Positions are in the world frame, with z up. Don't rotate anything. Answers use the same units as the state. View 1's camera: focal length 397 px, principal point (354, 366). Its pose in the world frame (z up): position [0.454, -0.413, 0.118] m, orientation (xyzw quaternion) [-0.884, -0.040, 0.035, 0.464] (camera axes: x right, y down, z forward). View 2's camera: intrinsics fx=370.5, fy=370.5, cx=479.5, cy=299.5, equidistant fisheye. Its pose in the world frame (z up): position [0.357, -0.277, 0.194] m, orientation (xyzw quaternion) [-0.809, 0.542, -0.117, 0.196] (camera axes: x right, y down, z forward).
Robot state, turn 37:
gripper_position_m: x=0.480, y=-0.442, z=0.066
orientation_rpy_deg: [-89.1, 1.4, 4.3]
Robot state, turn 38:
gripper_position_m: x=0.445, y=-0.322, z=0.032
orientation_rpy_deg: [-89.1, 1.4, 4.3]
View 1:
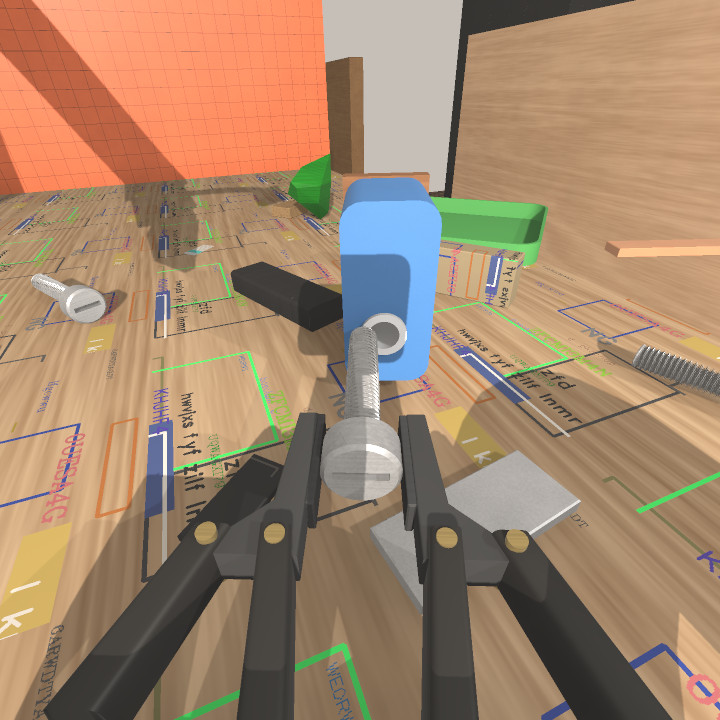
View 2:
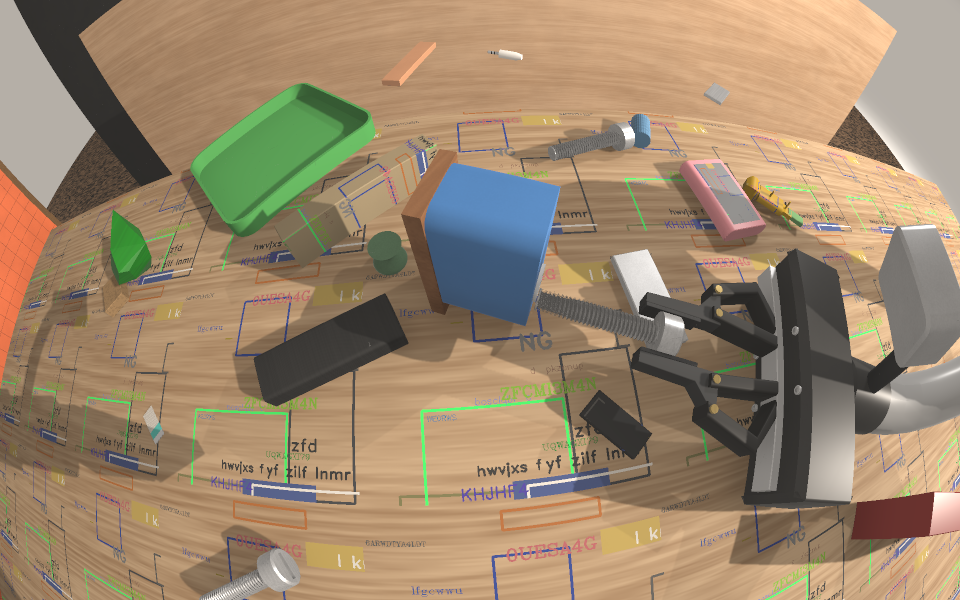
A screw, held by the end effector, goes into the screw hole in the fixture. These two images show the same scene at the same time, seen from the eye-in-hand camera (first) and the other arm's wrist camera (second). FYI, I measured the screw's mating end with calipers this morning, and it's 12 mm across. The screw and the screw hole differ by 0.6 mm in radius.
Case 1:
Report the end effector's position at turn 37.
x=0.480, y=-0.442, z=0.066

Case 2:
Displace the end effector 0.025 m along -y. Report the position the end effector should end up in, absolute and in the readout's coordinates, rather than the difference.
x=0.445, y=-0.347, z=0.032
